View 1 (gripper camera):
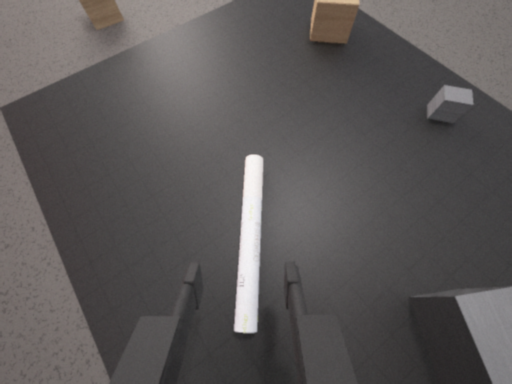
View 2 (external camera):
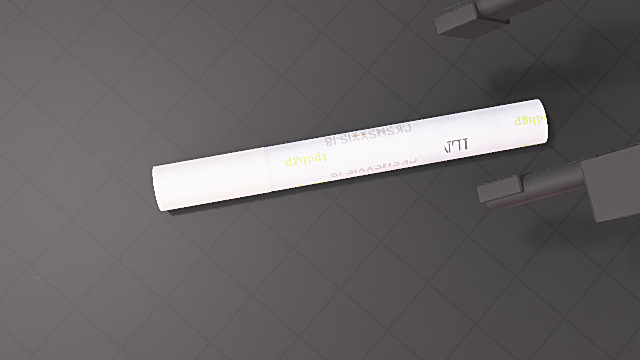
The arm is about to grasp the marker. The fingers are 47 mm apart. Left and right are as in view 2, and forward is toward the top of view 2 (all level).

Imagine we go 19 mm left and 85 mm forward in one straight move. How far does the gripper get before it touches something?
All the way
